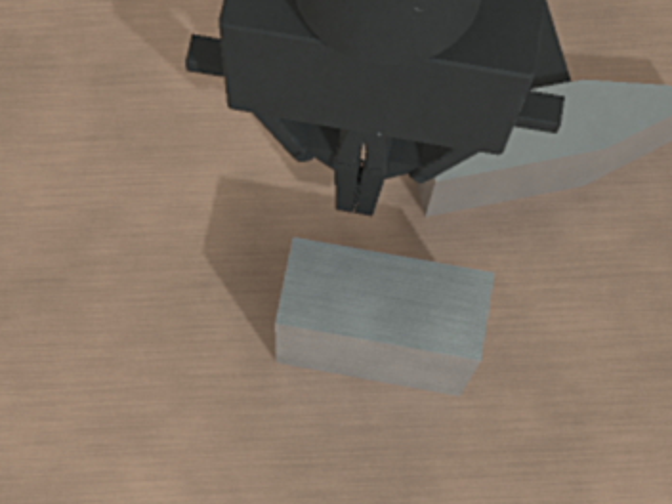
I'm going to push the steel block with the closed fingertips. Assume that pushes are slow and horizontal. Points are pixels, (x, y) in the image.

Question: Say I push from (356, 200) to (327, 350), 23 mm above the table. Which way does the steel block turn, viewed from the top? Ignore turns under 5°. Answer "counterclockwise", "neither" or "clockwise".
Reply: counterclockwise
